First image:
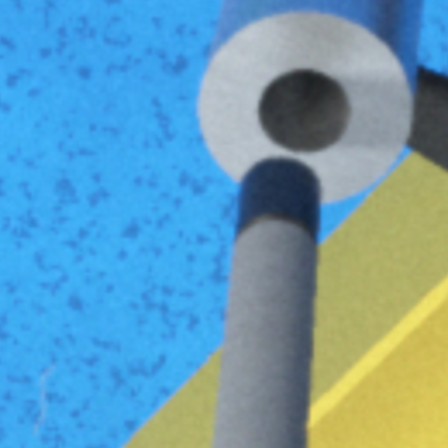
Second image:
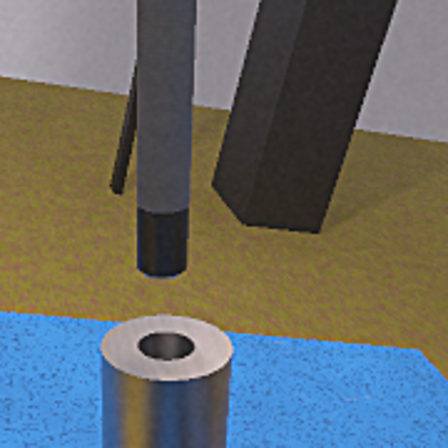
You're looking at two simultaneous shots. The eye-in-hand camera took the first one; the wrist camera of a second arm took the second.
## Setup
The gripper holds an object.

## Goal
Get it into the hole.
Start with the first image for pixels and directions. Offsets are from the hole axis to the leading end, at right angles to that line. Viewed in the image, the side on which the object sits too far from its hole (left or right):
Left
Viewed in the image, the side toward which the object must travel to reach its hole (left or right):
Right
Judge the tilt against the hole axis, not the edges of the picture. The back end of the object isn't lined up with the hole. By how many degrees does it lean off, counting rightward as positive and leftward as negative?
+3.3°
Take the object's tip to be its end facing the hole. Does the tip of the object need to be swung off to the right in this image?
Yes.
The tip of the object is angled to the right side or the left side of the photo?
It is angled to the left side.
